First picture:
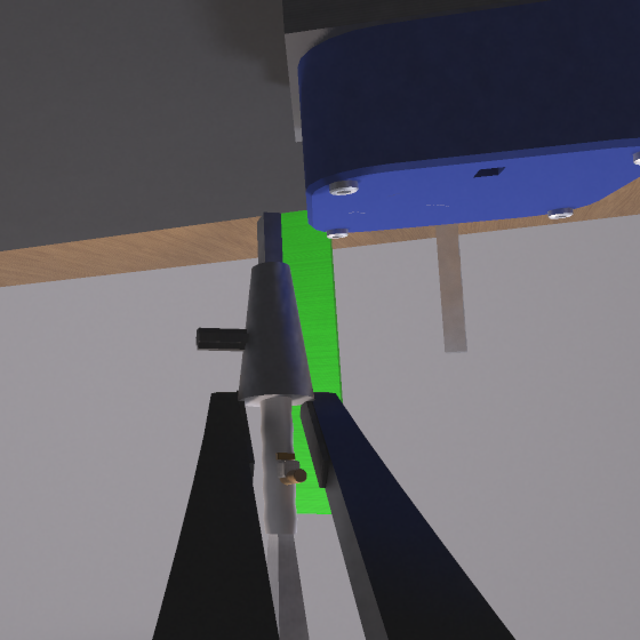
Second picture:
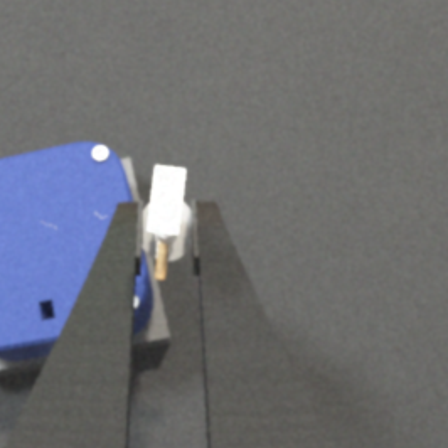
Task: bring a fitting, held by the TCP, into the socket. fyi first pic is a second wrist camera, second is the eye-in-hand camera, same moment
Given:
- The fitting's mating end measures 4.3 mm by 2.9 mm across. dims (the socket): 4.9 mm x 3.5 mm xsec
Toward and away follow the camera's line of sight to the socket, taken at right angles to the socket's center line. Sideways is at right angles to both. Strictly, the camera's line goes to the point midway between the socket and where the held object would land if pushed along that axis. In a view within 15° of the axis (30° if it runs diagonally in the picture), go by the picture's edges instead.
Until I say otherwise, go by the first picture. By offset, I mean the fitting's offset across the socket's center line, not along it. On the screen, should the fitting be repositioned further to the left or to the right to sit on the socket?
It should be repositioned further to the right.
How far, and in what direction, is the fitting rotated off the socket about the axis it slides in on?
19 degrees clockwise
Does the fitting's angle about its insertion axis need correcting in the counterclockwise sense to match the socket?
Yes.
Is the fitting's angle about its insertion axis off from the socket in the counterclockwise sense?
No.
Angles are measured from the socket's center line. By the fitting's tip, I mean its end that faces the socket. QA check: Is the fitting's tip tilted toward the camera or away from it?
The tip is tilted 11° away from the camera.
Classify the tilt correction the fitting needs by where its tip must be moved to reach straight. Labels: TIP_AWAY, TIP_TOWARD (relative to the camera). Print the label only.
TIP_TOWARD
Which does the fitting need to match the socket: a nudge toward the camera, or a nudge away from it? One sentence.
It needs a nudge toward the camera.
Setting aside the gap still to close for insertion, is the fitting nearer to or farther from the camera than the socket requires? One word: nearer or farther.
farther
